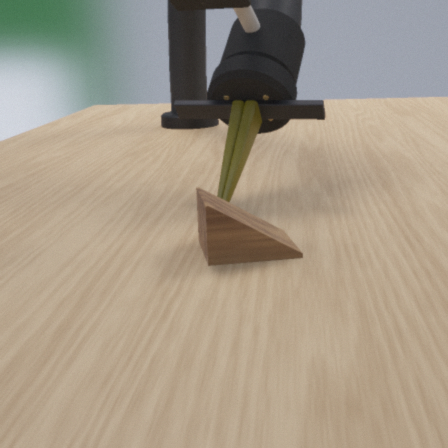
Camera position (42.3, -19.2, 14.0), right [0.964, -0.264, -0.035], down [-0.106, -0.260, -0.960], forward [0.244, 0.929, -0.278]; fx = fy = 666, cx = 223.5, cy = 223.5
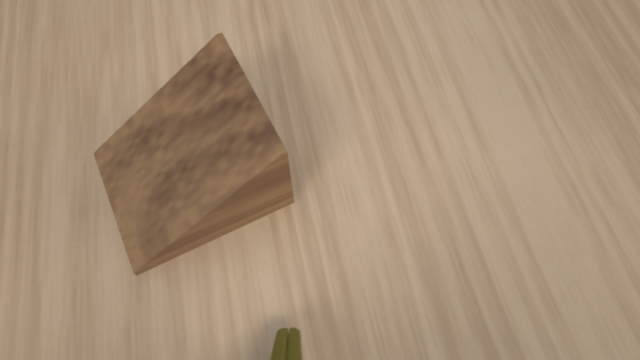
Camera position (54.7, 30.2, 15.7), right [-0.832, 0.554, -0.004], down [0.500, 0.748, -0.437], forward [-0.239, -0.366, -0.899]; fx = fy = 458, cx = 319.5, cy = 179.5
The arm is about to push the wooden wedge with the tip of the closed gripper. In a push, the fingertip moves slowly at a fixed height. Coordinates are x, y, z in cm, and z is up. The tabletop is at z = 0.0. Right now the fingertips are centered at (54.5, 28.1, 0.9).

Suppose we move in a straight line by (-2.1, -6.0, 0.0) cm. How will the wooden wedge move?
It slides, and turns counterclockwise by about 20° (seen from above).

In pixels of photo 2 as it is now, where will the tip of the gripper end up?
(251, 158)

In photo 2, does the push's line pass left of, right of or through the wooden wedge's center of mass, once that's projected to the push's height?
Right of it
